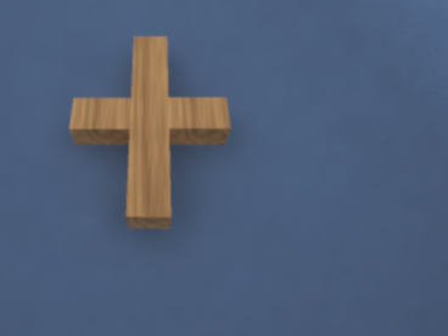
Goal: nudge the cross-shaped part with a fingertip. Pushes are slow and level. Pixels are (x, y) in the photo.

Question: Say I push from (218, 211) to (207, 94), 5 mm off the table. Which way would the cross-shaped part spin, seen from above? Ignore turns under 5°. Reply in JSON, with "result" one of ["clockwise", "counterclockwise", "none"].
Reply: {"result": "counterclockwise"}
